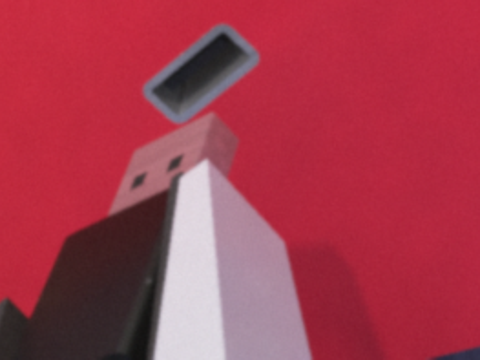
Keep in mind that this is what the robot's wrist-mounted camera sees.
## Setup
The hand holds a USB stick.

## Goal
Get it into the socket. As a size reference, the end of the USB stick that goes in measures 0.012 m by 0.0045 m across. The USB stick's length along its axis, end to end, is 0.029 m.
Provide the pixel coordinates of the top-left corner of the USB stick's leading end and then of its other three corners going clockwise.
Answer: [133, 149], [213, 109], [241, 139], [160, 177]
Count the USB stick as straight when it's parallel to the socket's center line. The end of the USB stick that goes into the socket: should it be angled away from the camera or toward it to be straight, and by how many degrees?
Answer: Away from the camera, 10°
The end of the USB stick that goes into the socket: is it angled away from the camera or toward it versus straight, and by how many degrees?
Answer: Toward the camera, 10°
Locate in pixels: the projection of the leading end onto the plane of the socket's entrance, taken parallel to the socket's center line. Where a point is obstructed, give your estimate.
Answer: [200, 74]
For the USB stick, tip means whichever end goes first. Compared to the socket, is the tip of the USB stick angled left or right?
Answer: Right.
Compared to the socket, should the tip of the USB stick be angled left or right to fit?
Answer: Left.
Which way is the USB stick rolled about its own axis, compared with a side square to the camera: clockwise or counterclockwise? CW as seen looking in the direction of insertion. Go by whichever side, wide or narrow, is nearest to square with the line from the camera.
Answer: Clockwise
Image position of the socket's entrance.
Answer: [200, 74]
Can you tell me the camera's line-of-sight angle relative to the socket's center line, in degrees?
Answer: 35
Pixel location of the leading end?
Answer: [186, 144]
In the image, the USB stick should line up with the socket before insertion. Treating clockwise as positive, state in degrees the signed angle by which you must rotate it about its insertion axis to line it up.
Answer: -5°
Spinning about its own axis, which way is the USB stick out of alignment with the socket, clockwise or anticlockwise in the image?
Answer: It's out clockwise.
